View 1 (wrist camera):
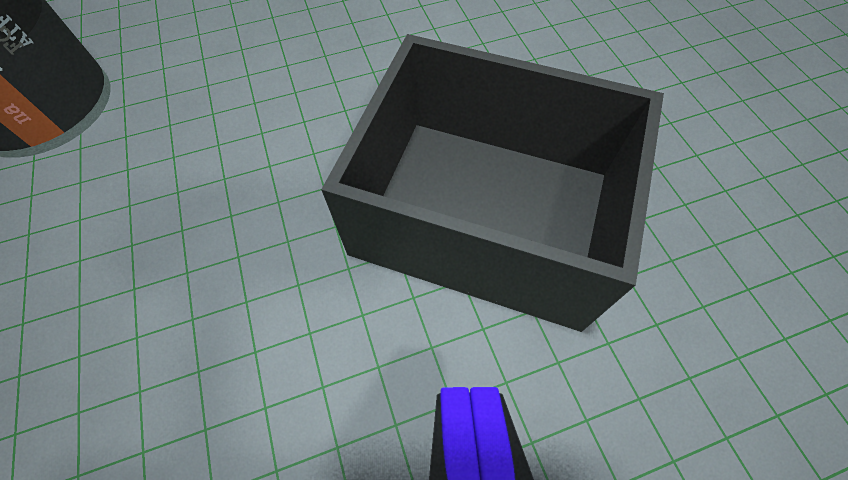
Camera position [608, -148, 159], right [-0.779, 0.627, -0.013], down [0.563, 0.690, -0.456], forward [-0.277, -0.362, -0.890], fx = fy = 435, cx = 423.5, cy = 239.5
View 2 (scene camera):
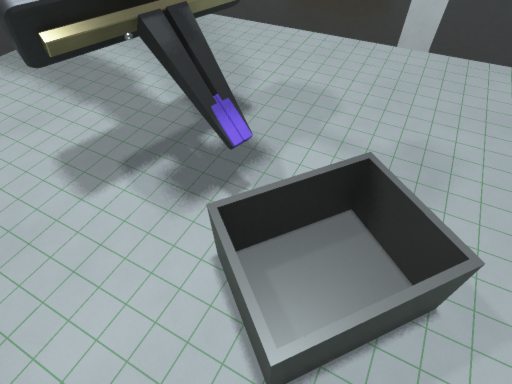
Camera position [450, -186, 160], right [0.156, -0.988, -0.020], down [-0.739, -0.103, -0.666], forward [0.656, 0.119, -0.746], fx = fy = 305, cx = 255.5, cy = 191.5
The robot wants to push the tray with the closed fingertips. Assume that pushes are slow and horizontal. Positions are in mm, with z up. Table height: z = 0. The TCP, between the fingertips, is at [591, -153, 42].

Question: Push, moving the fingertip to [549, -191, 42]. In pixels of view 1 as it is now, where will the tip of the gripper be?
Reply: [490, 209]

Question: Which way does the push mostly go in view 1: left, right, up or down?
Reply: up

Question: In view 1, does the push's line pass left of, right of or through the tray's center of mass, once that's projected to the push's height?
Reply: Through it

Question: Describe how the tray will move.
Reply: It slides along with almost no turn.

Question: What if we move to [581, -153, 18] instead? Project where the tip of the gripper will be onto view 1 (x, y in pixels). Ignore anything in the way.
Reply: [487, 387]

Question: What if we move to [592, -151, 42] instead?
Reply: [472, 408]
